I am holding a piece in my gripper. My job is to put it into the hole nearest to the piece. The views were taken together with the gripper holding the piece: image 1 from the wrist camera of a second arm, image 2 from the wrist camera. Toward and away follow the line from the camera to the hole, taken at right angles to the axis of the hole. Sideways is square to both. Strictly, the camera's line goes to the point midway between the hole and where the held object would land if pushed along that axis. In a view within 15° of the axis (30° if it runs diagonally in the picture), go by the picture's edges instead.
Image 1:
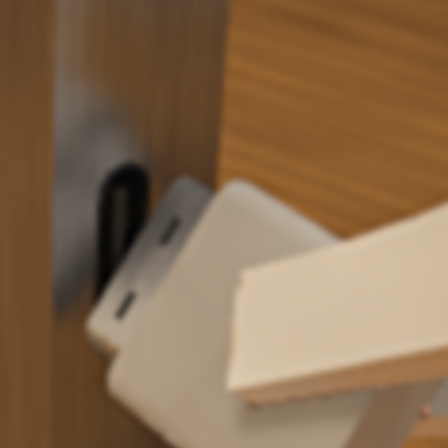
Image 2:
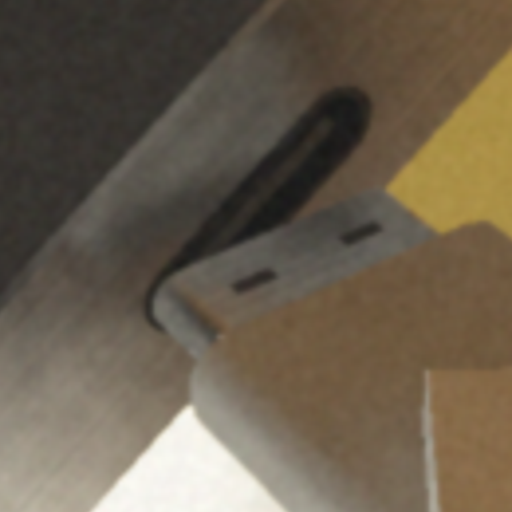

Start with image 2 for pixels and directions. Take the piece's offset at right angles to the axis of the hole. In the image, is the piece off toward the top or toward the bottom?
Bottom
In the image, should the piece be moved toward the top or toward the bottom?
Top
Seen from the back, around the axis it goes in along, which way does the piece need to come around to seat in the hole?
Counterclockwise
